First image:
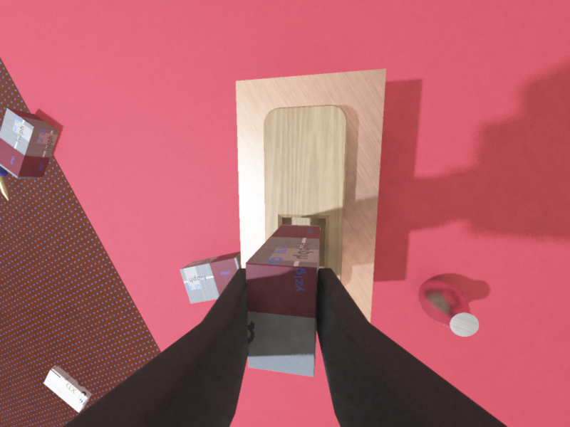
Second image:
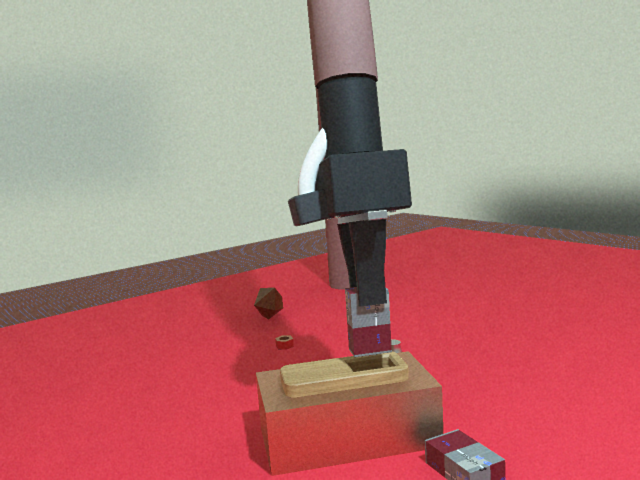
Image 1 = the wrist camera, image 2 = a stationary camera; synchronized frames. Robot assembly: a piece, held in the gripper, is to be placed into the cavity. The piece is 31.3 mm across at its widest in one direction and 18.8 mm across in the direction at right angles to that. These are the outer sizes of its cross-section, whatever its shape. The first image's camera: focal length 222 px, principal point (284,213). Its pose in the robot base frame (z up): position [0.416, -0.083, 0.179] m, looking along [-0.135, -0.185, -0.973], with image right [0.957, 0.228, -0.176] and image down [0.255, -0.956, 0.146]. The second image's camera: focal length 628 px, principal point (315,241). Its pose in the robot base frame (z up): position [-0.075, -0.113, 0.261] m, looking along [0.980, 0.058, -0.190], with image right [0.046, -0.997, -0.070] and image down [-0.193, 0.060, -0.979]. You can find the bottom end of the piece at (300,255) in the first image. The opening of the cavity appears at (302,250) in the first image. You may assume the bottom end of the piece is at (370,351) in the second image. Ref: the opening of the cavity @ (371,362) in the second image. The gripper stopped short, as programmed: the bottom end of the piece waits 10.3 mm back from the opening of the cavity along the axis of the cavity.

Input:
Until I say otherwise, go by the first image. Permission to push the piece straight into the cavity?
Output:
Yes. It's lined up and straight, so push it straight in.
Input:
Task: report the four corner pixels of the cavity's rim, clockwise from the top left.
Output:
(281,217), (325,219), (323,283), (281,280)
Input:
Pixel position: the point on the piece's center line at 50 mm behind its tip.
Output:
(282,315)
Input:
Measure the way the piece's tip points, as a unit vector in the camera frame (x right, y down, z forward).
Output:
[0.17, -0.15, 0.97]
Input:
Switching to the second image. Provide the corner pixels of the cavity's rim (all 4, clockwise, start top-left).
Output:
(347,360), (388,354), (397,364), (354,371)
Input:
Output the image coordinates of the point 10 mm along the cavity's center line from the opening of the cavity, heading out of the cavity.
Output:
(371,351)
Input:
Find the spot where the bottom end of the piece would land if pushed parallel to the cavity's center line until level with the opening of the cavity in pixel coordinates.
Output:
(370,362)
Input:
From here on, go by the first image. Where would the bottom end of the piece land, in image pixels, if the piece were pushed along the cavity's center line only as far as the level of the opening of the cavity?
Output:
(302,249)
